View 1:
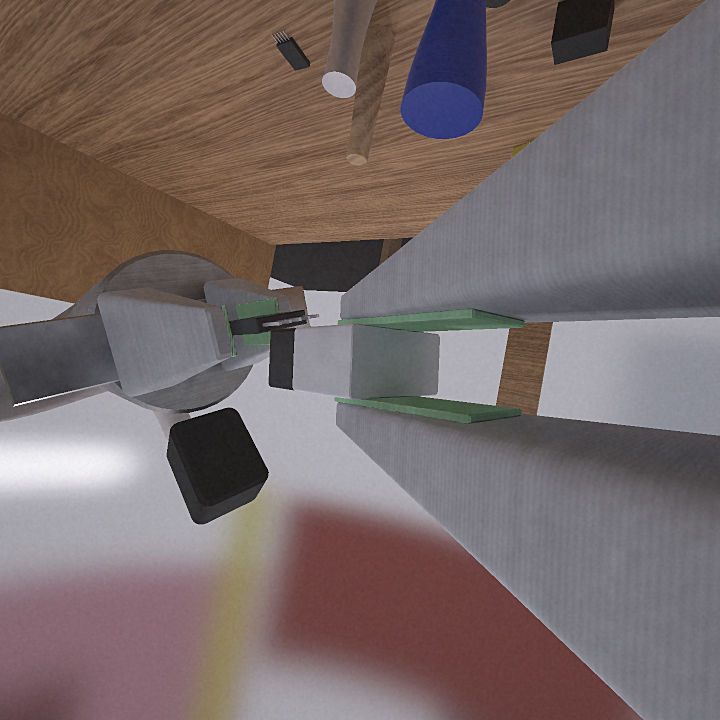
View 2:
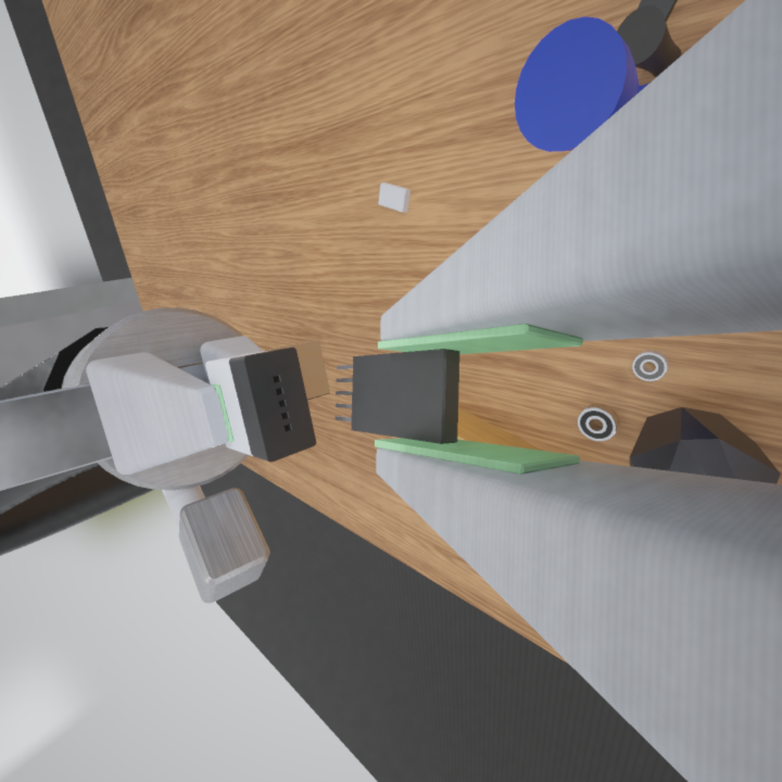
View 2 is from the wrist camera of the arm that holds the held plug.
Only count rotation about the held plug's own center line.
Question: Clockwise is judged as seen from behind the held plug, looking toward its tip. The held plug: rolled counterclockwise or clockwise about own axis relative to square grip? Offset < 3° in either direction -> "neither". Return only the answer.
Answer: neither
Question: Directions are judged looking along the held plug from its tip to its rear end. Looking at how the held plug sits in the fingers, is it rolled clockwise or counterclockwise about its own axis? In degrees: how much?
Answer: 0°
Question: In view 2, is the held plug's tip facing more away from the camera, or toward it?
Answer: Away
